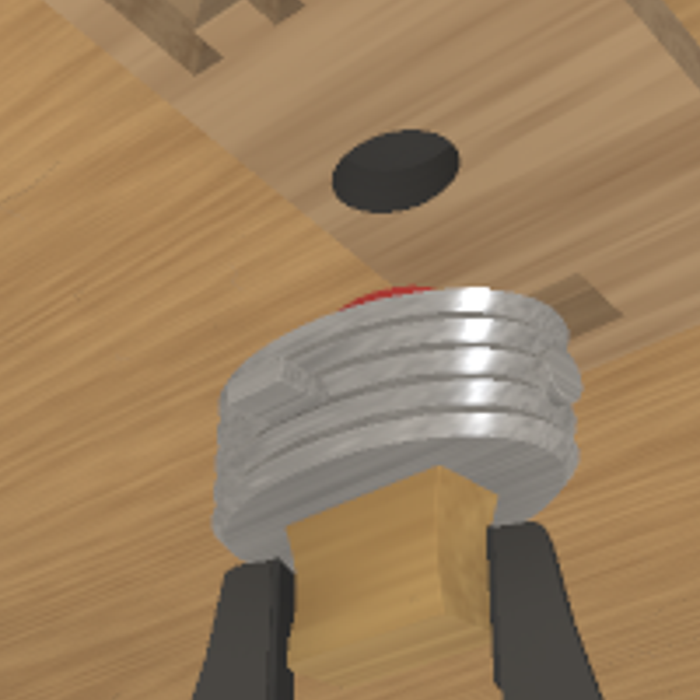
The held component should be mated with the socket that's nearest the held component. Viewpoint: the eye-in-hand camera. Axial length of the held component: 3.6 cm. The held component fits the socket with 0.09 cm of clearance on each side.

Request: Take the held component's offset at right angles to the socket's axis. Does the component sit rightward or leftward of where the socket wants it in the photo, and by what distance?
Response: Rightward, 0.8 mm

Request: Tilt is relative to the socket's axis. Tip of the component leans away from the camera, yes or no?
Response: No

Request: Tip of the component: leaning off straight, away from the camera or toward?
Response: Toward

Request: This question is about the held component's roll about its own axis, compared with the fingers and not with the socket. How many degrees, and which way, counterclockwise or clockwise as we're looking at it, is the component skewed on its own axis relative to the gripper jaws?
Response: 24.0 degrees counterclockwise

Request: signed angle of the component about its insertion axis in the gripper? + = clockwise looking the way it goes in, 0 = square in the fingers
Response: -24.0°

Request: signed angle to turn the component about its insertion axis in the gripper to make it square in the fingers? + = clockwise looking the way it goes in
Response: +24.0°

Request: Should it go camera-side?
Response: No.

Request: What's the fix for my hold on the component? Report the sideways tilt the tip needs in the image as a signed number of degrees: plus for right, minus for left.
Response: 5.5°
